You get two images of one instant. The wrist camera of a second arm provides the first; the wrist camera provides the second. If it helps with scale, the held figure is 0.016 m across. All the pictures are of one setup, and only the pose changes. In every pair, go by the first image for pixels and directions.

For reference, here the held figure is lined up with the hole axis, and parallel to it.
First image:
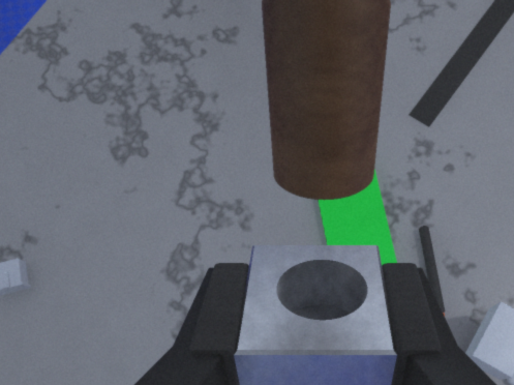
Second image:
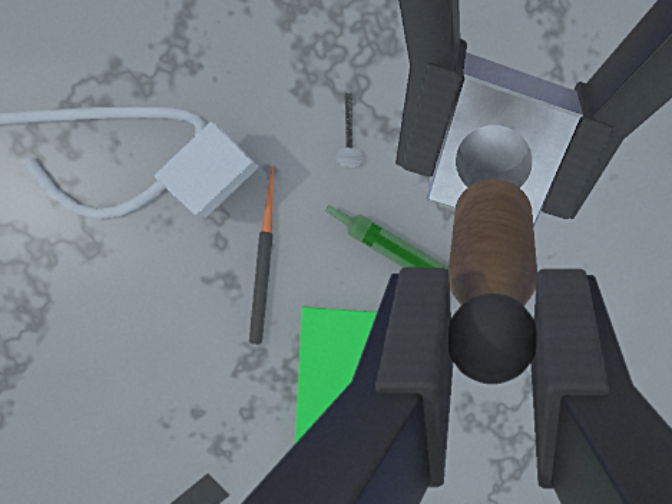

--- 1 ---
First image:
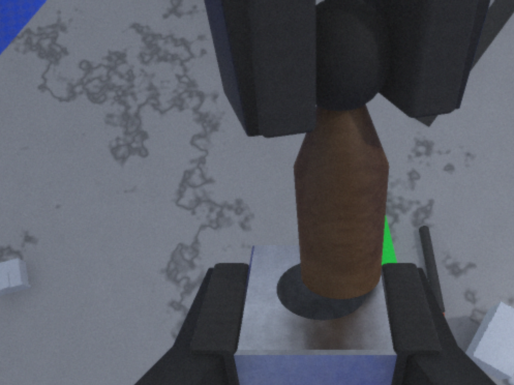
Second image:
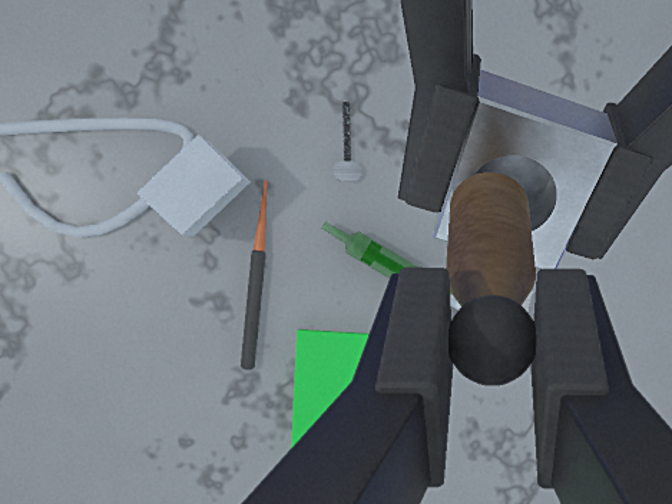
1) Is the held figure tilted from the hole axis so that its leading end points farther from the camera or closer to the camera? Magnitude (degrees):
2 degrees closer
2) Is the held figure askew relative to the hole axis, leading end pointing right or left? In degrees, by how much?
2 degrees right
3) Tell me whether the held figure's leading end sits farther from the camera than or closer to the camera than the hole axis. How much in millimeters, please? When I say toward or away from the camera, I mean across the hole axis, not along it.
3.3 mm farther
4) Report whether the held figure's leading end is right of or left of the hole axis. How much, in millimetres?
3.7 mm right
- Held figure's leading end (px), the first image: (340, 275)

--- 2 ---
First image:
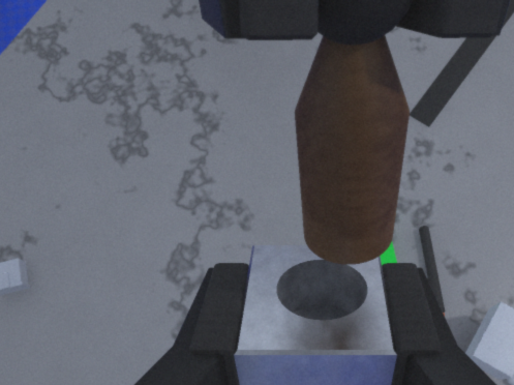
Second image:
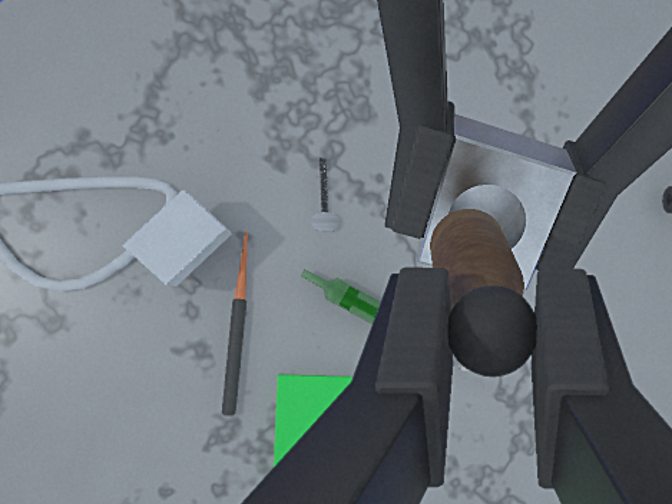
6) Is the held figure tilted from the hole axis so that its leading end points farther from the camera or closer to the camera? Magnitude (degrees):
8 degrees farther
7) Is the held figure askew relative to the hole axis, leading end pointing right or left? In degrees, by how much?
2 degrees right
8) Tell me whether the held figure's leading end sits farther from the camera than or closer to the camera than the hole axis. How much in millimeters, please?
1.2 mm farther
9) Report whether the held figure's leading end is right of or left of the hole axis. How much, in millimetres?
4.5 mm right
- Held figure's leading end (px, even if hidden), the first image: (348, 234)

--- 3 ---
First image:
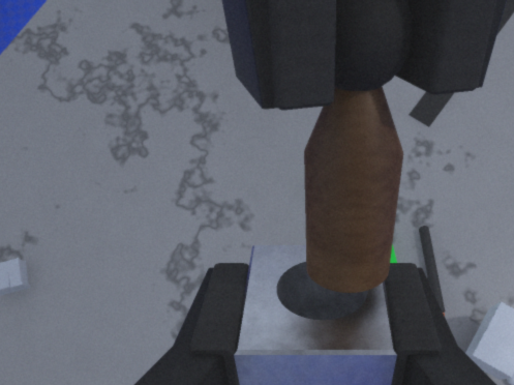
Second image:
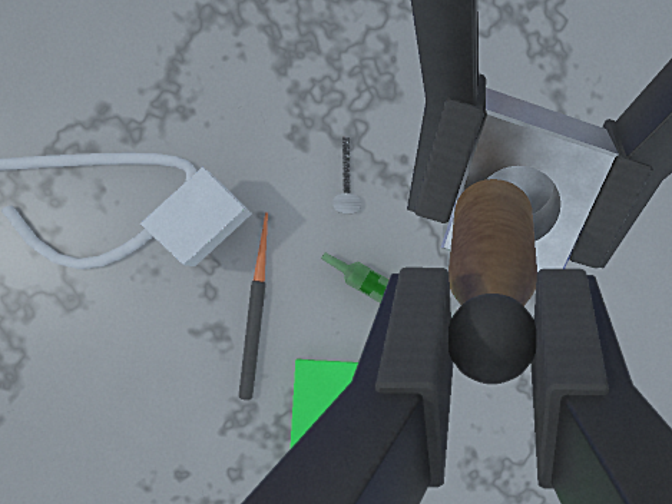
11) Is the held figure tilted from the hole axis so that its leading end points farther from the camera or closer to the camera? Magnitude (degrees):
4 degrees closer
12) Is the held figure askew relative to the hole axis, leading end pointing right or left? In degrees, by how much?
0 degrees
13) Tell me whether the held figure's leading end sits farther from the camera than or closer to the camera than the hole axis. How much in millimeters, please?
1.8 mm farther
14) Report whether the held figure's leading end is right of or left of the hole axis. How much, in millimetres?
4.8 mm right
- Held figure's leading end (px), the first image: (347, 269)
